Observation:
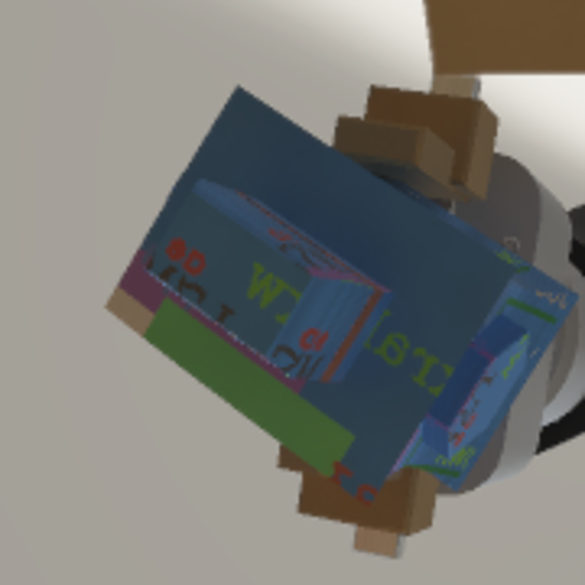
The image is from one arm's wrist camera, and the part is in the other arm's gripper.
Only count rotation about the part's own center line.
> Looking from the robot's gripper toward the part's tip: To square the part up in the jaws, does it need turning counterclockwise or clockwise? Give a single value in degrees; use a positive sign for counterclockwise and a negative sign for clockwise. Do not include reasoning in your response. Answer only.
-23.3

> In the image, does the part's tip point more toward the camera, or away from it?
Toward
